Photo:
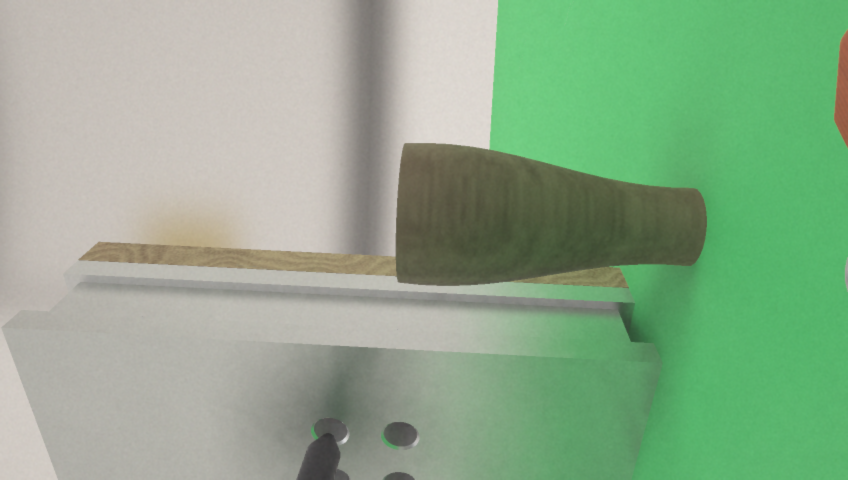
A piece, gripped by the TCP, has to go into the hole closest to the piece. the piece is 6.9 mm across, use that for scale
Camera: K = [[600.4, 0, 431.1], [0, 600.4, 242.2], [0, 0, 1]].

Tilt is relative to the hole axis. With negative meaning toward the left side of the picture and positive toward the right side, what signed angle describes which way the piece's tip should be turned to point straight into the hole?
-2°

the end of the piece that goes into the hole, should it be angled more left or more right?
left

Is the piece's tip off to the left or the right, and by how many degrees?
The right, 2°
